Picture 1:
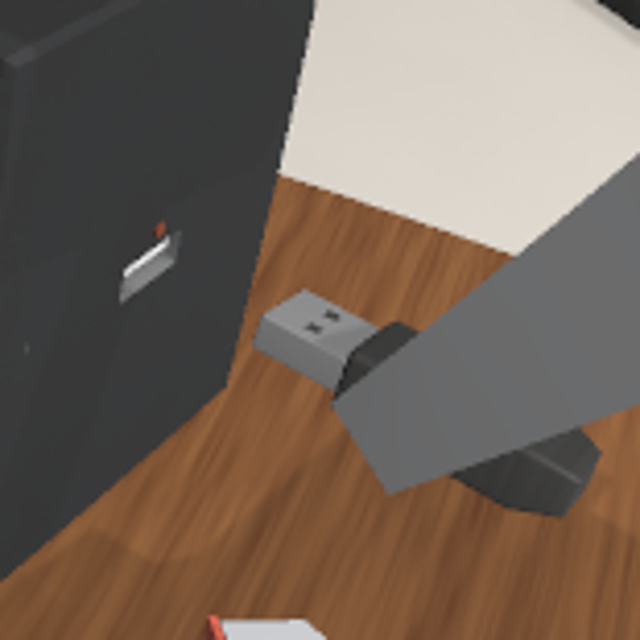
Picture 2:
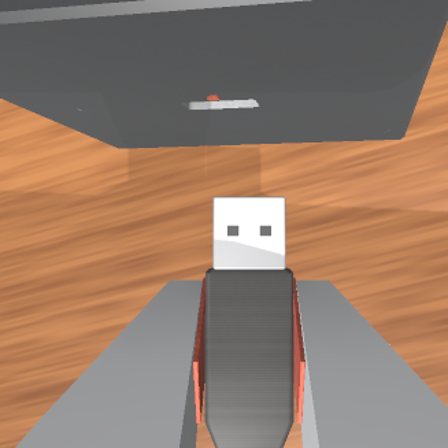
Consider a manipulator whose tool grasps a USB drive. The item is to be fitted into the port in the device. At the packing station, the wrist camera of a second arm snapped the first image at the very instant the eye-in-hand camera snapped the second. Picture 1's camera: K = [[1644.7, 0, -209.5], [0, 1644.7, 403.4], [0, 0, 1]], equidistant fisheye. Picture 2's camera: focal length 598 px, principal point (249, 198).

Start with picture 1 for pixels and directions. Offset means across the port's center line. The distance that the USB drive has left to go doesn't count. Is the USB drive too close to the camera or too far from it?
Too far
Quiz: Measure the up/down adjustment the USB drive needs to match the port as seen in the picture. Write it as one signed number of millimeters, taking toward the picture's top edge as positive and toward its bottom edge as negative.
-1.7 mm
